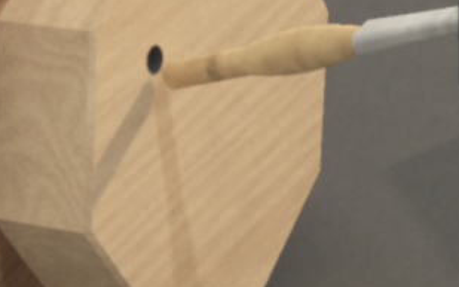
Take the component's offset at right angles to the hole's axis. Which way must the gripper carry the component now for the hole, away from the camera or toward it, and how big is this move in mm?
Toward the camera, 1.1 mm.
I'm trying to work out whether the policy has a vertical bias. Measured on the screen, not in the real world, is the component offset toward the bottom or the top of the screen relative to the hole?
Bottom
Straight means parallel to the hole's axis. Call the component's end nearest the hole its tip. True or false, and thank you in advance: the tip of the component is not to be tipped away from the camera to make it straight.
True
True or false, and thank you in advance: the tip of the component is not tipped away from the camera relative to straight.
False
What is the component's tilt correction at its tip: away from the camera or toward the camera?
The tip needs 8.4° toward the camera.
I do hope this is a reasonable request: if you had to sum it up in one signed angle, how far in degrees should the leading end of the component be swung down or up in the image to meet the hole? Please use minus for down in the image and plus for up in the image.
+14.5°
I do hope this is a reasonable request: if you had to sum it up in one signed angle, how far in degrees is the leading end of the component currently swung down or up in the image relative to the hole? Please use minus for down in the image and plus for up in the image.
-14.5°
